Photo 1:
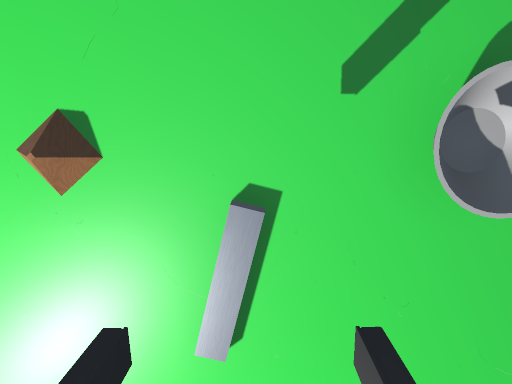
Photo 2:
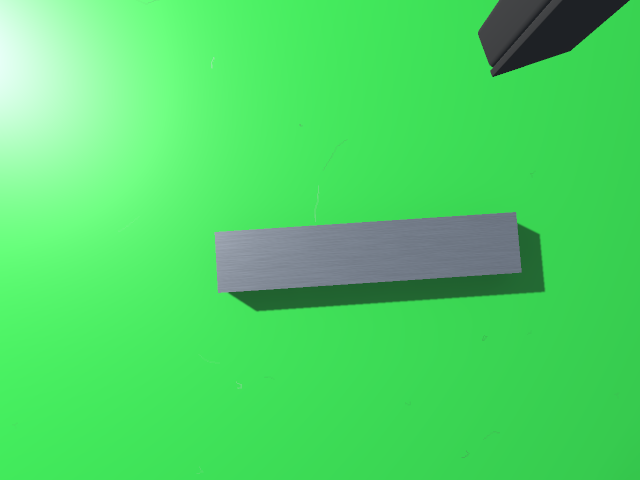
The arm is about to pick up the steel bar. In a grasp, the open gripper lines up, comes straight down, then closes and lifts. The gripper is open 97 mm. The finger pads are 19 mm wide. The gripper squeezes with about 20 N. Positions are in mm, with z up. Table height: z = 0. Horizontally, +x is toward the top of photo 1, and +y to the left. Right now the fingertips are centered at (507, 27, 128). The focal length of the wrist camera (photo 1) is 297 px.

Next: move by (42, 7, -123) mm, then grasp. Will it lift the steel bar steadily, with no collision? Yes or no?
No

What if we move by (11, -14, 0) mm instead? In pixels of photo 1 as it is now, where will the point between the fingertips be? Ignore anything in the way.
(275, 323)
